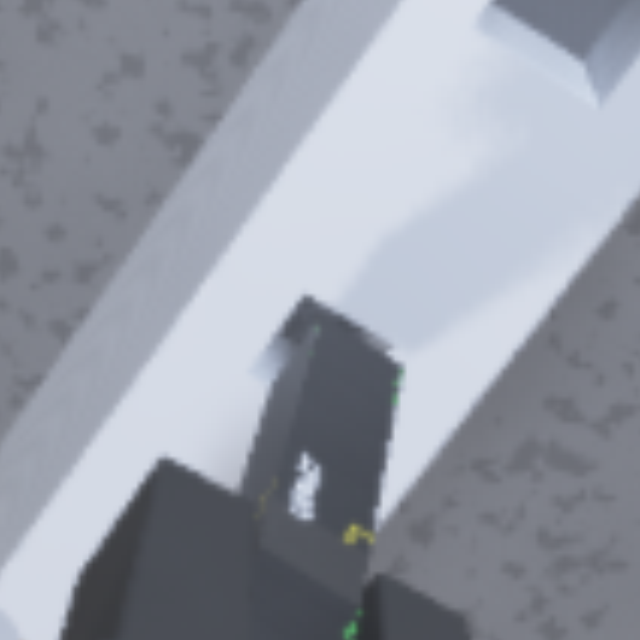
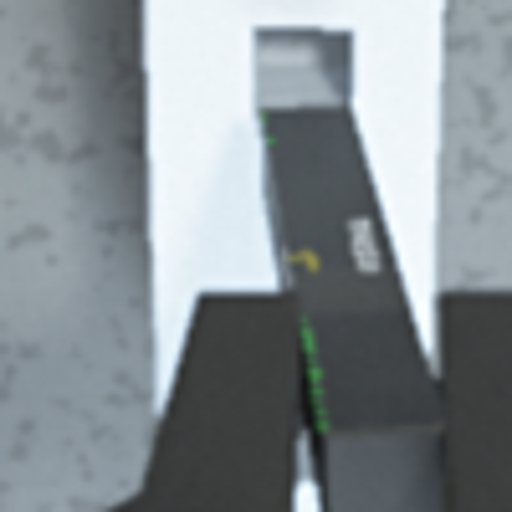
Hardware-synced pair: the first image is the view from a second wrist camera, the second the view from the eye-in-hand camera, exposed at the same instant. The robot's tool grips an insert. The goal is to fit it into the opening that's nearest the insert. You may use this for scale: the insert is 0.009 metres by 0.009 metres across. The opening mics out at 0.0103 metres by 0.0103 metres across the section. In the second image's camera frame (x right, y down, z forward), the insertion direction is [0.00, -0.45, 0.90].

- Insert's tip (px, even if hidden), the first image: [337, 374]
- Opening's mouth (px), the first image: [320, 359]
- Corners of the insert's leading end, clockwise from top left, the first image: [323, 317], [398, 364], [350, 429], [276, 383]
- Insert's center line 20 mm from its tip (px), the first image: [312, 477]
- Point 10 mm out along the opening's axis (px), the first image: [322, 408]
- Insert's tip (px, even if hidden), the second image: [306, 147]
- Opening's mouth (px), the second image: [303, 73]
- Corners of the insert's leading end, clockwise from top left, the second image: [263, 110], [348, 105], [349, 183], [265, 188]
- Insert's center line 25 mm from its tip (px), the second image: [334, 264]
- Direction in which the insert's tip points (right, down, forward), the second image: [-0.12, -0.39, 0.91]
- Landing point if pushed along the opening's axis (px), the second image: [308, 104]
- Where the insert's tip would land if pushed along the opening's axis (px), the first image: [334, 329]
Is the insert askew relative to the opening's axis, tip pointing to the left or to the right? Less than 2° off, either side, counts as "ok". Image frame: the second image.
Left
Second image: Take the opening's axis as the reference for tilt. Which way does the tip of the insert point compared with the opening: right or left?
Left
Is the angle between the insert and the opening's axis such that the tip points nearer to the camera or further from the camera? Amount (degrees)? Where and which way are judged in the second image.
4° further
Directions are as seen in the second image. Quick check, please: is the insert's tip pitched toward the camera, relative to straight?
No
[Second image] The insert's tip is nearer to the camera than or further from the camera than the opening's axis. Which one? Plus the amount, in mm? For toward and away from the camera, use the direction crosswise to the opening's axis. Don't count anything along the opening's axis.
3.4 mm further
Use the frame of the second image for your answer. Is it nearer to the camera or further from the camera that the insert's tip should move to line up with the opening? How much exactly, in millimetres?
3.4 mm nearer
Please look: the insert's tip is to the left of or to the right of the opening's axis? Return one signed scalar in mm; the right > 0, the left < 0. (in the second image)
0.8
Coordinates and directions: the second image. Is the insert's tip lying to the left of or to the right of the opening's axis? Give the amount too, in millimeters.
0.8 mm right
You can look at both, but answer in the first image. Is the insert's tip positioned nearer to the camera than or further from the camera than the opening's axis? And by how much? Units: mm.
3.1 mm nearer
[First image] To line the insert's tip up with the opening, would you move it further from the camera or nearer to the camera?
Further
